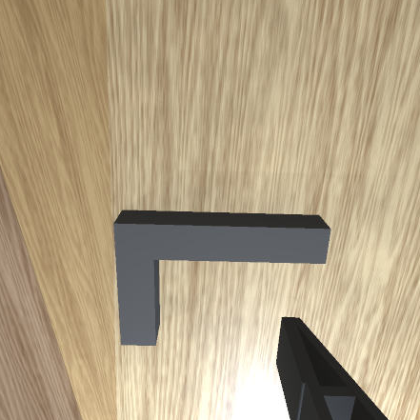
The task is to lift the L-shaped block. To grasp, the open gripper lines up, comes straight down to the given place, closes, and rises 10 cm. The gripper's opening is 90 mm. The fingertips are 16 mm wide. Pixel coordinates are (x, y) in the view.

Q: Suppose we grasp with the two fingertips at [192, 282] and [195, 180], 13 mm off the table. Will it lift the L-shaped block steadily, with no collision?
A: Yes
